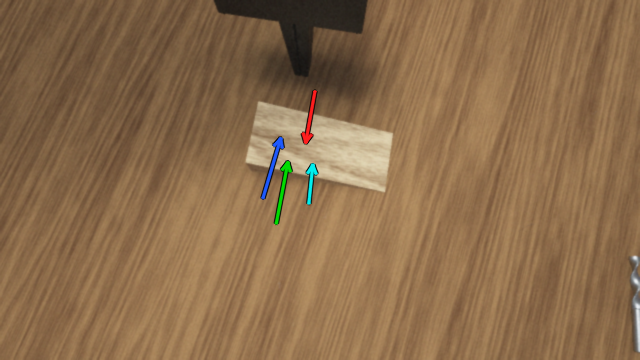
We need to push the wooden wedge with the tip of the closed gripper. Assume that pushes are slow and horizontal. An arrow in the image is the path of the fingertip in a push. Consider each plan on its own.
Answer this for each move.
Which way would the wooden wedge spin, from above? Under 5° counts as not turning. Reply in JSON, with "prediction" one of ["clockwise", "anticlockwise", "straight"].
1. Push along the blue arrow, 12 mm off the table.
{"prediction": "clockwise"}
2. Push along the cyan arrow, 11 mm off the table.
{"prediction": "anticlockwise"}
